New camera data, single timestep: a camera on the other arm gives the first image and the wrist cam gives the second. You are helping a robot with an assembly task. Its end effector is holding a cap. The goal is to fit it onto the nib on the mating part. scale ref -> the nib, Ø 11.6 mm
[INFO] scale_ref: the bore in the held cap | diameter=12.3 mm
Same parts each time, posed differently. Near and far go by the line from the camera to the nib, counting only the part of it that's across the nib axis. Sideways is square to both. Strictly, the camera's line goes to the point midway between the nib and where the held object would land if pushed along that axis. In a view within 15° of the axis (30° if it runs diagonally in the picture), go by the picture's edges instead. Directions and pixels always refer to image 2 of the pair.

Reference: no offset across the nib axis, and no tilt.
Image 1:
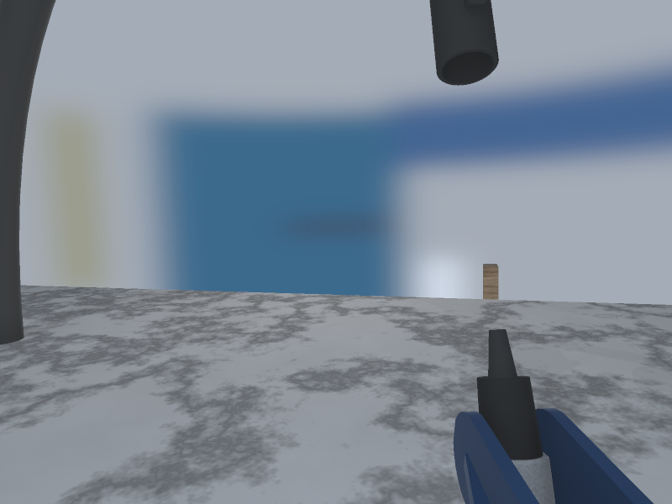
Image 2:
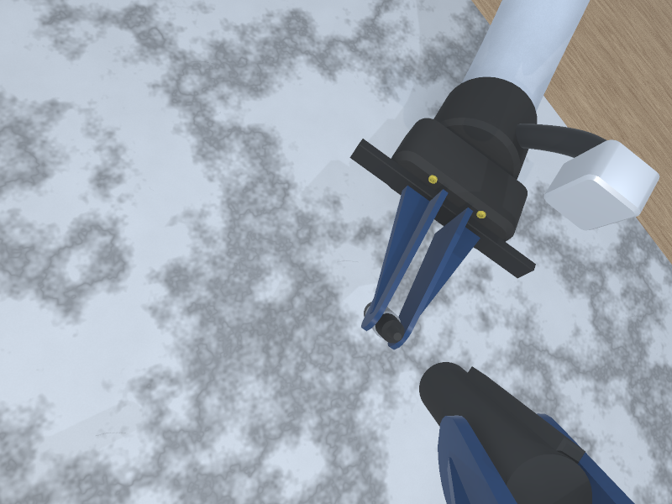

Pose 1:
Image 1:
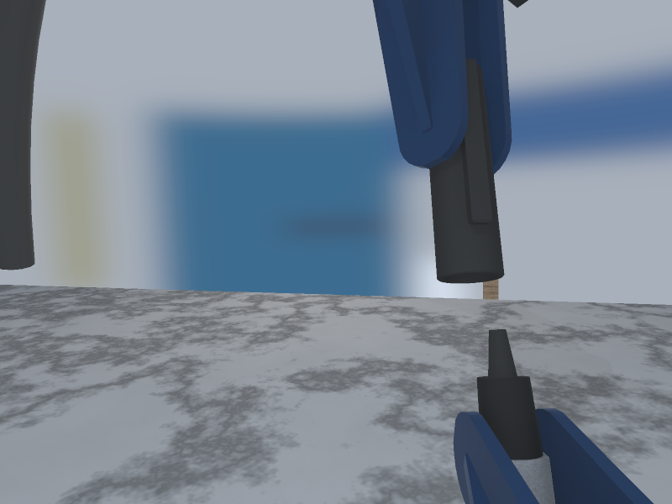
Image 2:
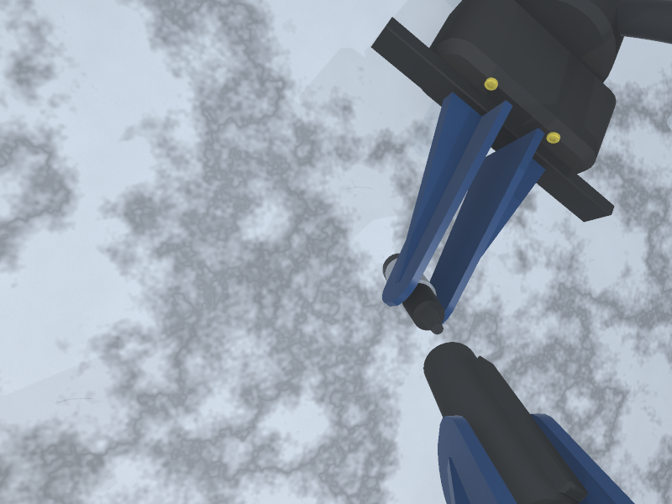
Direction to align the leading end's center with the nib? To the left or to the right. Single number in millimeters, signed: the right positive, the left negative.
2.6

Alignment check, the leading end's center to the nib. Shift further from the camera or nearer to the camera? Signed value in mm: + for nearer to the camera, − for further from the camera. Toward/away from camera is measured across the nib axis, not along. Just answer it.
4.6

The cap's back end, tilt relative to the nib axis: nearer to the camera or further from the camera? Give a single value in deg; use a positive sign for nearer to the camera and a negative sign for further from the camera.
1

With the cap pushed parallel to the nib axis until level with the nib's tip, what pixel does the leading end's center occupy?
(437, 344)

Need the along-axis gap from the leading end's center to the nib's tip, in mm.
11.9 mm

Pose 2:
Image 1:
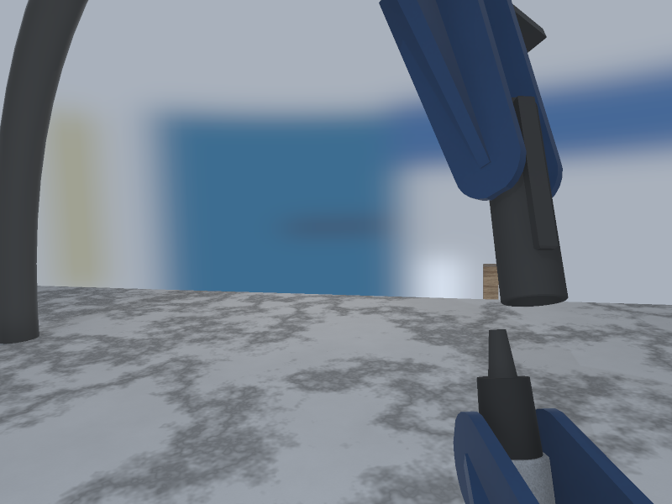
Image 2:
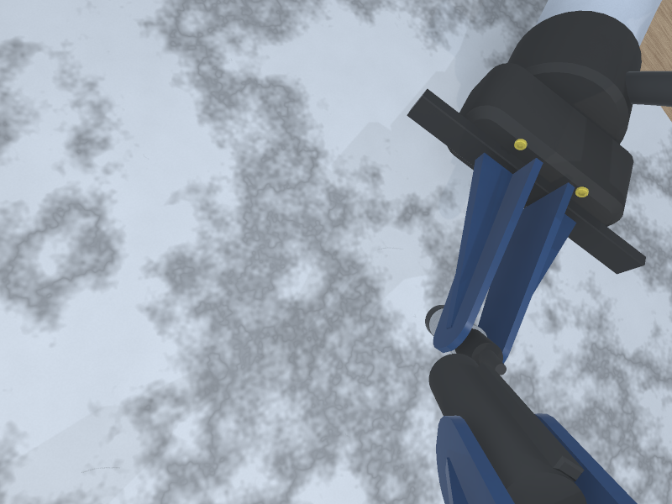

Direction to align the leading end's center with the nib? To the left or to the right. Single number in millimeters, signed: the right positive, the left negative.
16.2

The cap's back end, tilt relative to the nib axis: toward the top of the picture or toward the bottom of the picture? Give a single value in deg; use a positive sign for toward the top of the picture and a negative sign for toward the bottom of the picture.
-2

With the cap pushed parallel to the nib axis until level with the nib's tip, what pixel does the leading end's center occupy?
(447, 369)

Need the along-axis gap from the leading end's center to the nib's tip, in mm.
6.7 mm
